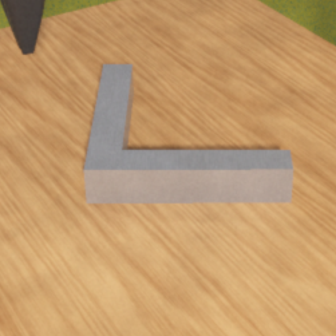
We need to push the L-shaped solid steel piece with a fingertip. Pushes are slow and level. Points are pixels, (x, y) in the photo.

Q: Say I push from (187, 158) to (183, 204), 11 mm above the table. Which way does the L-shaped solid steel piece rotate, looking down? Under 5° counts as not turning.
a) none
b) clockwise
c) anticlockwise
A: b

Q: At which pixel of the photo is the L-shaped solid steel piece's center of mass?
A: (150, 148)

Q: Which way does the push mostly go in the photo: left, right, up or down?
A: down
